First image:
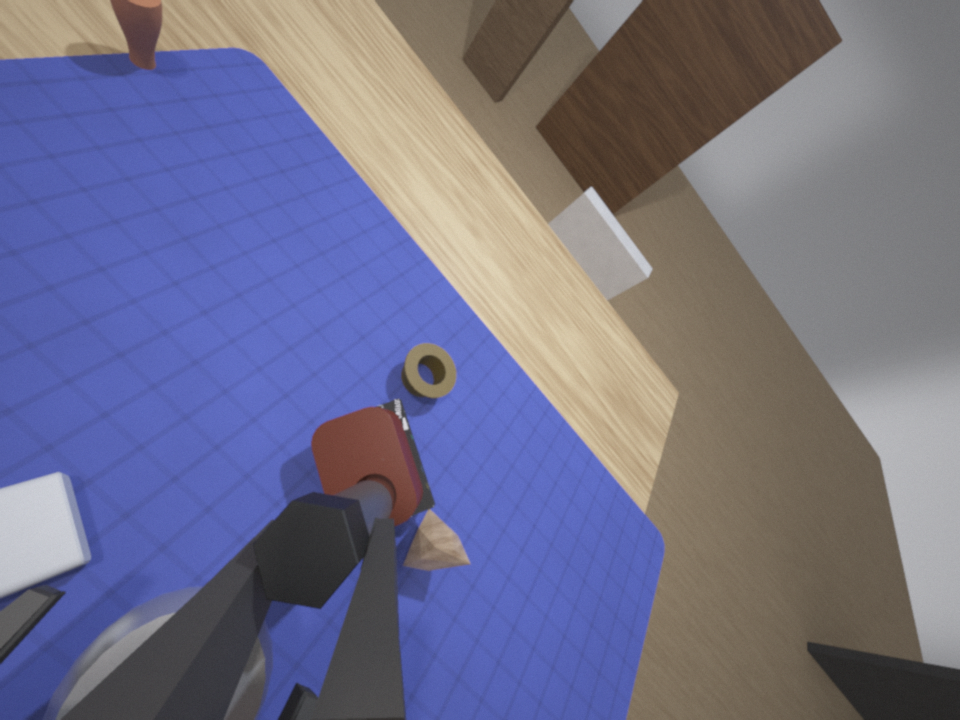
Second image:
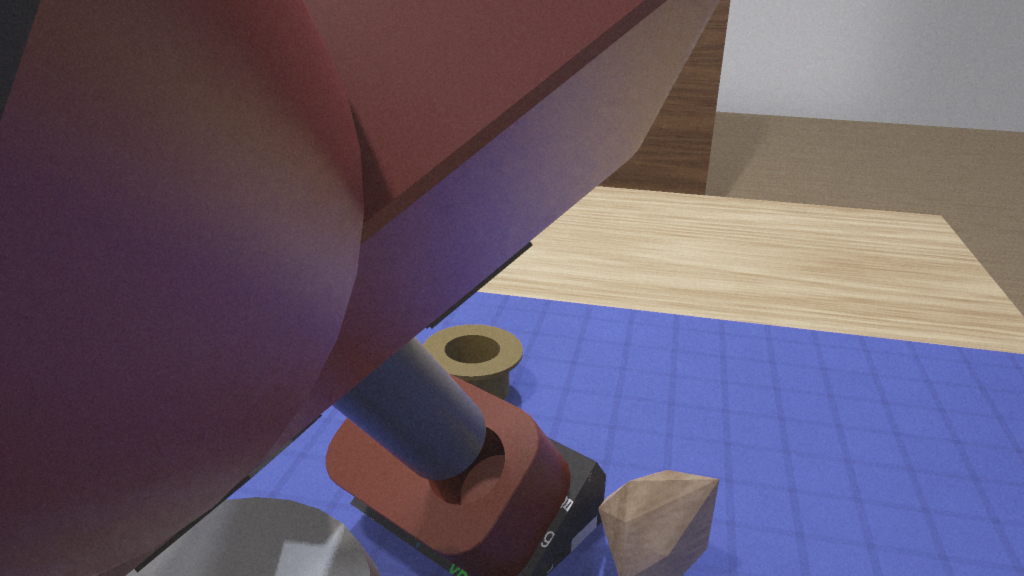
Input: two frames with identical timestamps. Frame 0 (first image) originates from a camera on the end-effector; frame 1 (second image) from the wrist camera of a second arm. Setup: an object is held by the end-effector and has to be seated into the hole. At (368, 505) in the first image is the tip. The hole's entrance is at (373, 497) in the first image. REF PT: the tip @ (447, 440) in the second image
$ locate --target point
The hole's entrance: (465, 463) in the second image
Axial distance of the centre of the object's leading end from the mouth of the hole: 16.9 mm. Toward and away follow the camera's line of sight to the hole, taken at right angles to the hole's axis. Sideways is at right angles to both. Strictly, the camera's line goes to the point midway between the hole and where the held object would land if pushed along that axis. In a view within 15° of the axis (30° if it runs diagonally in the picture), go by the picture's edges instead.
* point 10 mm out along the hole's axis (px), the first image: (369, 500)
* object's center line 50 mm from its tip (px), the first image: (334, 531)
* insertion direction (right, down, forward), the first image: [-0.04, 0.18, 0.98]
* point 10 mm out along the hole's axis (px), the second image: (451, 450)
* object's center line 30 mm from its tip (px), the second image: (396, 391)
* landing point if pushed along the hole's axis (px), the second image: (471, 463)
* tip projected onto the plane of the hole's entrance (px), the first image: (376, 499)

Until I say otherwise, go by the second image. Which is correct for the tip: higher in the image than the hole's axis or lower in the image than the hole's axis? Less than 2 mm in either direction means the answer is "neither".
neither

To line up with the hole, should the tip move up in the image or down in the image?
down

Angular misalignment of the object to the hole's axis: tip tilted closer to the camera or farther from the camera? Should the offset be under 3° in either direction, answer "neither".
neither

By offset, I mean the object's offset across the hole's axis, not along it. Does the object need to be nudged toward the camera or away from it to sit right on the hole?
Away from it

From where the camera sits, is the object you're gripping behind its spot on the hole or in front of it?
In front
